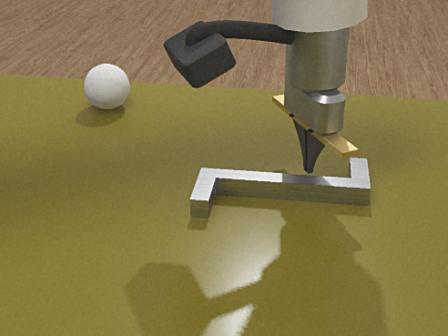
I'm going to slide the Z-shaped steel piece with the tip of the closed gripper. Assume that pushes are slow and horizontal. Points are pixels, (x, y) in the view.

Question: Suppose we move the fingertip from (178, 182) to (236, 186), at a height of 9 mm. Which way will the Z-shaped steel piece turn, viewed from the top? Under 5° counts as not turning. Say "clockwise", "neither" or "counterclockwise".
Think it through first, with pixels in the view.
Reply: In the view, it goes mostly right.
The center of mass is at (282, 186).
The push's line passes through the center of mass.
Pushing right, through the center of mass, slides it with almost no turn.
Answer: neither
